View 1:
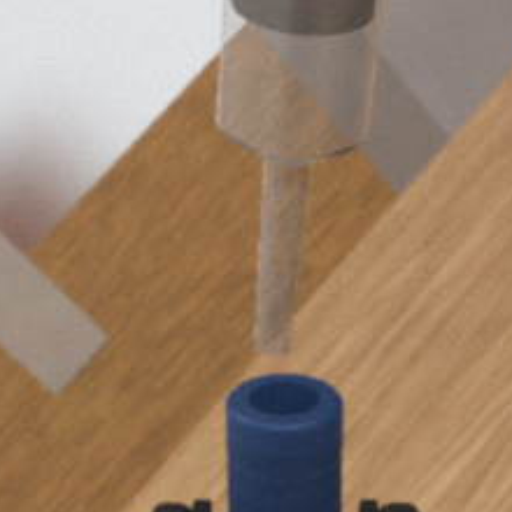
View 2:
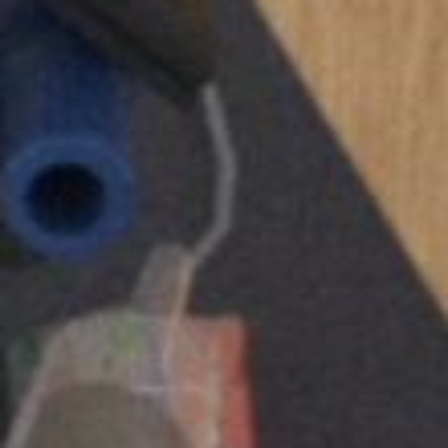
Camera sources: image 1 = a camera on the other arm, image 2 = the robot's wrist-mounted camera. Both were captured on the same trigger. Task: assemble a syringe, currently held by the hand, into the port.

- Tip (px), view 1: x=272, y=345
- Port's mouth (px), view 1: x=284, y=398
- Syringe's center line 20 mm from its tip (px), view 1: x=289, y=159
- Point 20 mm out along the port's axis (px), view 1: x=283, y=184
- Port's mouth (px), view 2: x=66, y=199
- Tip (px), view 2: x=170, y=263
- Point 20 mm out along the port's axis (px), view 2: x=72, y=316
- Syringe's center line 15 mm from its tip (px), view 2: x=144, y=342
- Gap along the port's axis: 0.5 mm
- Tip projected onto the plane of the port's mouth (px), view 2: x=170, y=260
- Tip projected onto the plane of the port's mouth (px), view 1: x=272, y=350
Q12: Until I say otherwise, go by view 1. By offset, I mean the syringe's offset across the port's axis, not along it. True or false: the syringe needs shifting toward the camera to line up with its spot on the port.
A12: True
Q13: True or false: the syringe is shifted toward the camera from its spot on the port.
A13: False
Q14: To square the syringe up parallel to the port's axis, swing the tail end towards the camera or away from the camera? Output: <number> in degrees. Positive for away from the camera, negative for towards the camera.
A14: 10
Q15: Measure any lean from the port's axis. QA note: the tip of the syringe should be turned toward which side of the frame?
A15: Right
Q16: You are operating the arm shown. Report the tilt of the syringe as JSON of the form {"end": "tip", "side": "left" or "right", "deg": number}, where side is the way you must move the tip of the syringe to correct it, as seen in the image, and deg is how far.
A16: {"end": "tip", "side": "right", "deg": 5}
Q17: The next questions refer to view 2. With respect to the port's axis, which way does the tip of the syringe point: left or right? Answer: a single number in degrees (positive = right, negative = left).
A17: 11
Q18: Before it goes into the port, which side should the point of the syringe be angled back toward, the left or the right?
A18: It should be angled back toward the left.
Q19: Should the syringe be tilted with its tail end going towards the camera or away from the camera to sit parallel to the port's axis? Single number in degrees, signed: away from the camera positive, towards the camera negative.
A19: 4
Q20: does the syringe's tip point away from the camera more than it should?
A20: yes
